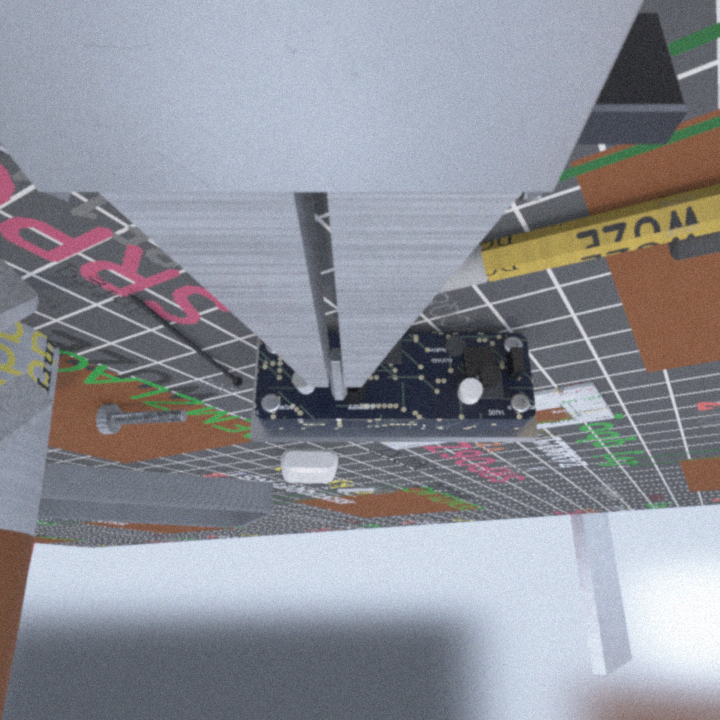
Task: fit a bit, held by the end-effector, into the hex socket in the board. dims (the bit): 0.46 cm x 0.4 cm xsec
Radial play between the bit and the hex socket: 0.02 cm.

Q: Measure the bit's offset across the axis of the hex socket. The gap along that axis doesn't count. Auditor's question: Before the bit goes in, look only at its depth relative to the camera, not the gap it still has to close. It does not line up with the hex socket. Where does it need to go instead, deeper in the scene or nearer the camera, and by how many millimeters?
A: Deeper in the scene, 3 mm
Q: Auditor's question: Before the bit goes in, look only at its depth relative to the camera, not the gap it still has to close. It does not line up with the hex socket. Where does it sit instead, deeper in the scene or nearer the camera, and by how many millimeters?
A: Nearer the camera, 3 mm
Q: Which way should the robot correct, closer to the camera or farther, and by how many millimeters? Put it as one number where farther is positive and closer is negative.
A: +3 mm
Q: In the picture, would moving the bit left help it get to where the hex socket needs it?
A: No
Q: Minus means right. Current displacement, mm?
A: 4 mm
